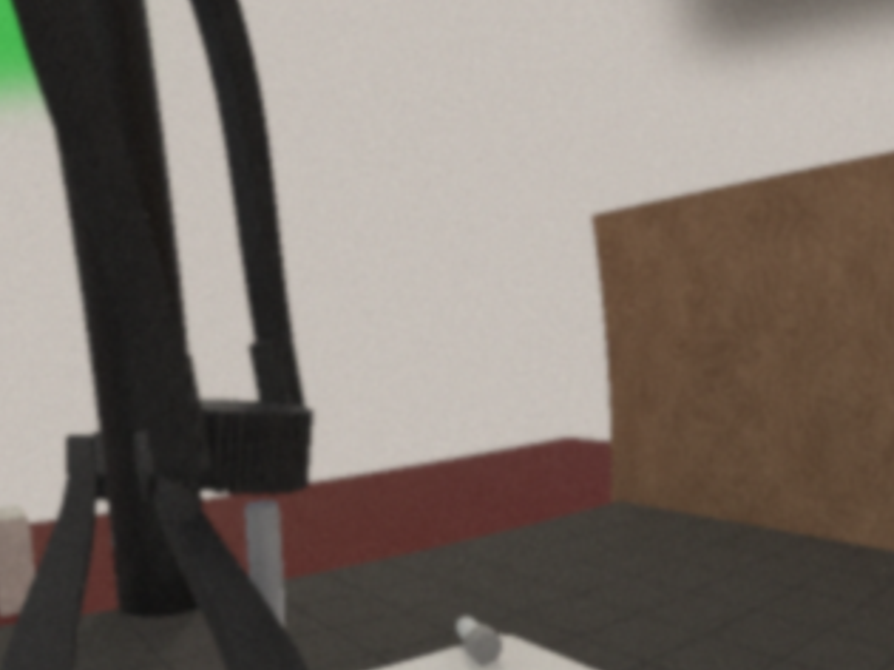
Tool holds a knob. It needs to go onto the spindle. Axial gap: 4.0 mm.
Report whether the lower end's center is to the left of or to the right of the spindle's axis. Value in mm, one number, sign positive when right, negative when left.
-4.5
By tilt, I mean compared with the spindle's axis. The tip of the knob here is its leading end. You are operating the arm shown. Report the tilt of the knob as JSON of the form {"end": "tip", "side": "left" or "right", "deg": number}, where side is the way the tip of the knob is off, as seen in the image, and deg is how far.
{"end": "tip", "side": "left", "deg": 8}
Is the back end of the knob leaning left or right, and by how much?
Right, 8°
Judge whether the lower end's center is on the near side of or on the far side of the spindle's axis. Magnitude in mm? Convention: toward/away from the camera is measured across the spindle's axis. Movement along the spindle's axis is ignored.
Unclear from this view: somewhere between 0.0 mm and 11.0 mm to the far side. I'd look again from closer, or from another side.
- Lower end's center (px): x=235, y=480
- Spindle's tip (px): x=261, y=504
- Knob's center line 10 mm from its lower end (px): x=238, y=425
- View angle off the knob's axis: 80°
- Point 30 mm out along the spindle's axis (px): x=247, y=333
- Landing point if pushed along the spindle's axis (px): x=236, y=502
